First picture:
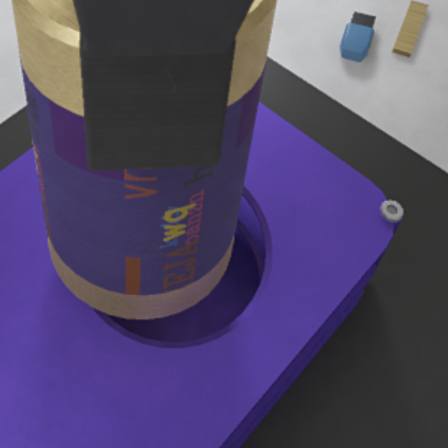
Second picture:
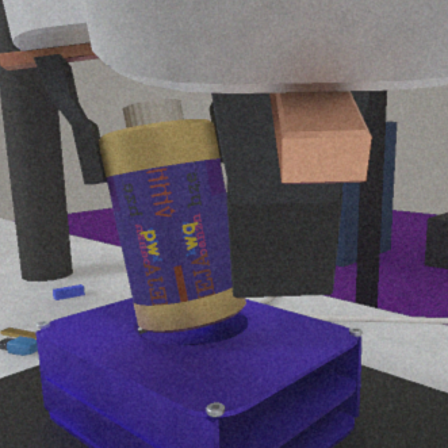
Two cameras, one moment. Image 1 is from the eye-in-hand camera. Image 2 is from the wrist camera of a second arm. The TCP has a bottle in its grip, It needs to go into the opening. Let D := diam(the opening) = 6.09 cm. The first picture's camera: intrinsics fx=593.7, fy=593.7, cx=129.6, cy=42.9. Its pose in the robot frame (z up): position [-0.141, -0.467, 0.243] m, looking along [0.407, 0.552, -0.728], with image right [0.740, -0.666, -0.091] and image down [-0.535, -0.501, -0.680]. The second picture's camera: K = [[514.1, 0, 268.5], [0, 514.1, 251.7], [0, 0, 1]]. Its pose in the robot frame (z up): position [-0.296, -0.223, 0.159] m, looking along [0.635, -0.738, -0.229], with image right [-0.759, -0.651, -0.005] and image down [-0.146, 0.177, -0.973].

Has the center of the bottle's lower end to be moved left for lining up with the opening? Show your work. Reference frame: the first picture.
Leading end at [140, 233], opening at [171, 241]
Gap along the axis ≈ 7.4 mm
Pushed straight in, it lands at [141, 243]
Its miss has a component of 29.4 px left
Scale that way ≈ 3.04 px/mm
Offset = 29.4 / 3.04 = 9.7 mm
Answer: No
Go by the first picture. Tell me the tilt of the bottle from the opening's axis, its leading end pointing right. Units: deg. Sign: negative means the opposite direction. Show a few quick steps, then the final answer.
Leading end at [140, 233]
20 mm back along its center line: [140, 193]
If it were straight, that would be at [134, 202]
The difference has a component of 6.9 px right
At about 3.36 px/mm, that's 6.9 / 3.36 = 2.1 mm
Its top leans asin(2.1 / 20) = 6° that way, so its leading end points left
Answer: -6
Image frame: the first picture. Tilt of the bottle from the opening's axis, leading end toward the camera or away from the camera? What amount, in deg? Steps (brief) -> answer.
If it were straight, the bottle would be seen about 26° from end-on
It's seen about 34° from end-on
Its top leans 34 - 26 = 8° away from the camera, so its leading end points toward the camera
Answer: Toward, 8°
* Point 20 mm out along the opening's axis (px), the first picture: [168, 212]
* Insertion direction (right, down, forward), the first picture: [0.09, 0.68, 0.73]
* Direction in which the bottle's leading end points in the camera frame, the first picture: [0.00, 0.79, 0.62]
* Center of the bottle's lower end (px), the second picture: [193, 315]
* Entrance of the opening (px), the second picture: [194, 321]
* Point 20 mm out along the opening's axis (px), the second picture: [192, 287]
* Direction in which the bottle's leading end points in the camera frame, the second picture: [0.17, 0.97, 0.16]
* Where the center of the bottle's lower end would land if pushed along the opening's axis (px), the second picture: [194, 328]
